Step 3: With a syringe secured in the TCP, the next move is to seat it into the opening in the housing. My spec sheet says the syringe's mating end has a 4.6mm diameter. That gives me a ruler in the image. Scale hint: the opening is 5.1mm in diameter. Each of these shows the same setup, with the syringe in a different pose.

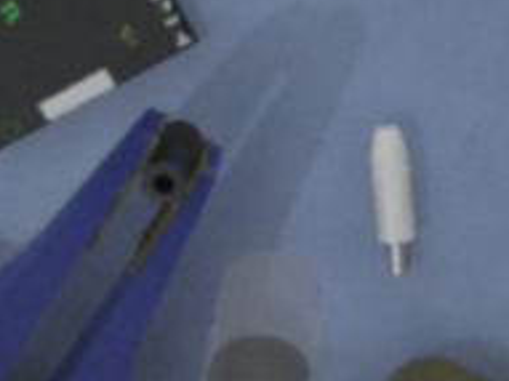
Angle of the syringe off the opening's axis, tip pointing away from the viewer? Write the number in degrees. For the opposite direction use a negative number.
-5
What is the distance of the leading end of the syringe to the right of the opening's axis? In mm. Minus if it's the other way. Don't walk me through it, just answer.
26
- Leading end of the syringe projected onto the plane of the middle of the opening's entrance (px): (284, 197)

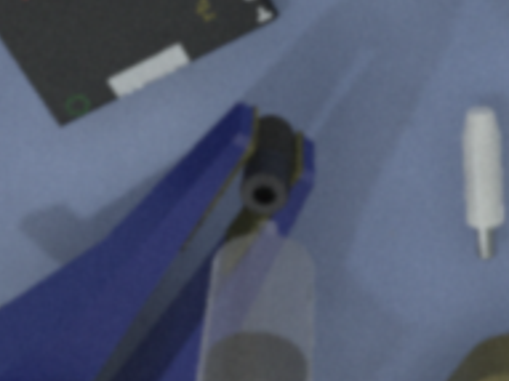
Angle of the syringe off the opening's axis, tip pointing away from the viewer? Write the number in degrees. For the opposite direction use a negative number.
-4
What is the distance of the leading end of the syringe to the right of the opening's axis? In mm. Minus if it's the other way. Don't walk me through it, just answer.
1
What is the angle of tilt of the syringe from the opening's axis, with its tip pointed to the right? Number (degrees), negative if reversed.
-1
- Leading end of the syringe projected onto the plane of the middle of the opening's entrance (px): (271, 193)

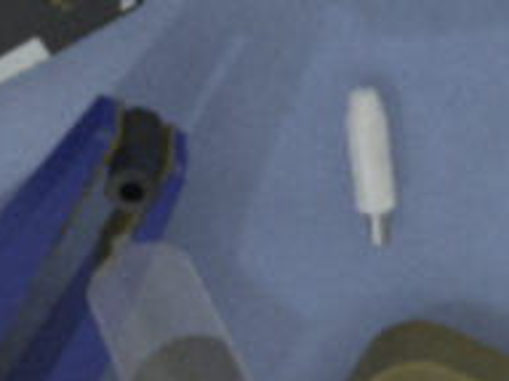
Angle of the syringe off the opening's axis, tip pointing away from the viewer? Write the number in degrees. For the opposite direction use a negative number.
0
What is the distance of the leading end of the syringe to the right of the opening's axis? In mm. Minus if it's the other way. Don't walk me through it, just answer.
-1
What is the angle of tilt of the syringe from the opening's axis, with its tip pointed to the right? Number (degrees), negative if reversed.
-21
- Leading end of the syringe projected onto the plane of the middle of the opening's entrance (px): (124, 215)

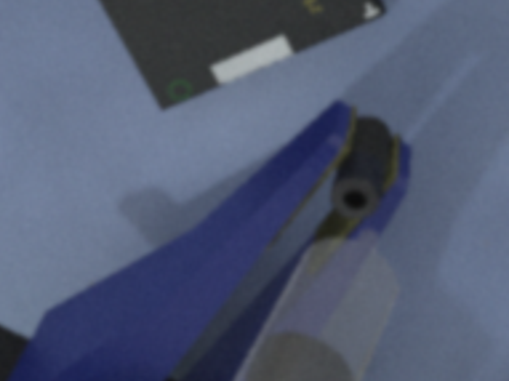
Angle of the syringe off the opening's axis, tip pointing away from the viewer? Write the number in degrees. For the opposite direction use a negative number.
-5
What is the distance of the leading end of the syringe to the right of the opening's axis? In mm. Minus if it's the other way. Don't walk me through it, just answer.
4
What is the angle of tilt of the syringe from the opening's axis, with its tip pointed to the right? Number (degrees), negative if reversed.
11
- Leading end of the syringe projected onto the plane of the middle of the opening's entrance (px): (374, 213)

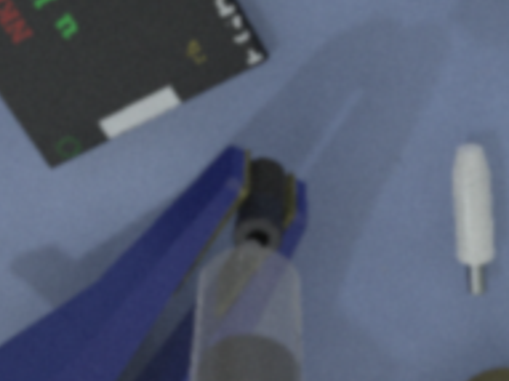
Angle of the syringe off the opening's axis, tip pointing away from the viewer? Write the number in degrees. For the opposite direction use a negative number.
1
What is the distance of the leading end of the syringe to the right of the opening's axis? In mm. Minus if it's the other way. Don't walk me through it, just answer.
-1
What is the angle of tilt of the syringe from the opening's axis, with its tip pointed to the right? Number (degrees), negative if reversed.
-3
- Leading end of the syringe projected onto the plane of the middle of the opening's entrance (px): (252, 225)

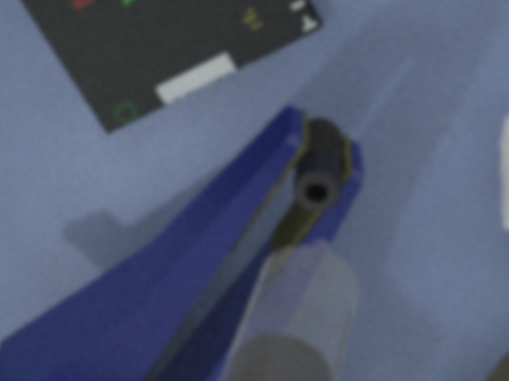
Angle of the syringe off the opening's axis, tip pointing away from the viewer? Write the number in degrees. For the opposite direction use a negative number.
-2
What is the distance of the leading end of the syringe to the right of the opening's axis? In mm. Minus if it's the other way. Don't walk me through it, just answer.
2
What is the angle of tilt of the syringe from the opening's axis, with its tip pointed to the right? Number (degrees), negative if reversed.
10
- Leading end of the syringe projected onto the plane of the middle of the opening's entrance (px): (323, 198)

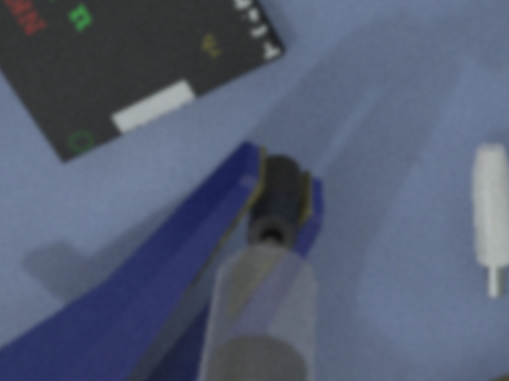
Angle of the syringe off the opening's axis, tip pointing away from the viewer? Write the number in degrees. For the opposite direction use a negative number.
0
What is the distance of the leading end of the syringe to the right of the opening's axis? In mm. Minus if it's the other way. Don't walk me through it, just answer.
0
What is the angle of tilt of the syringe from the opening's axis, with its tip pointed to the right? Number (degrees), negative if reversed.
0
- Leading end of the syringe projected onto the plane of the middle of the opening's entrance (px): (271, 238)

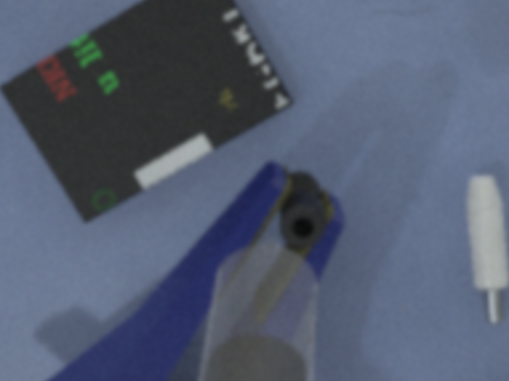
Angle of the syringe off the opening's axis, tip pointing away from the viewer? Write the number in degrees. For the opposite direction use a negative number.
-14
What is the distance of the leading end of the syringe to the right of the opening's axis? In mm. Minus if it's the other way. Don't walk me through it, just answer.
-7
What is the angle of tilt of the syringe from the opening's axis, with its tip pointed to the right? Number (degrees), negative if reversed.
5
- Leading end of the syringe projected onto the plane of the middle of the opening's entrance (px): (270, 206)
